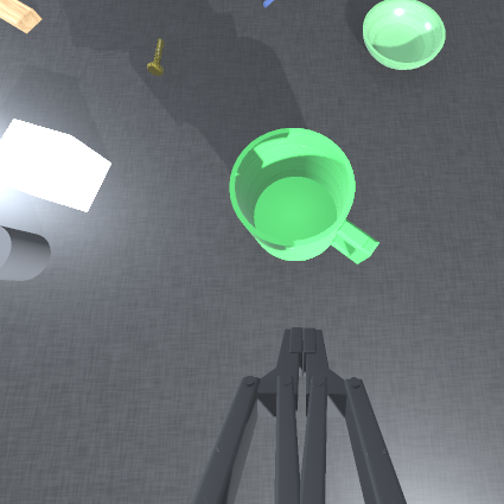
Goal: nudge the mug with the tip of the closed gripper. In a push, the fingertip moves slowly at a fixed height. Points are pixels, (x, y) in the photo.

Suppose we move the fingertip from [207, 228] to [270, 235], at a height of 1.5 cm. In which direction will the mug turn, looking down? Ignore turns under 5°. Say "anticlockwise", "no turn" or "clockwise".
anticlockwise
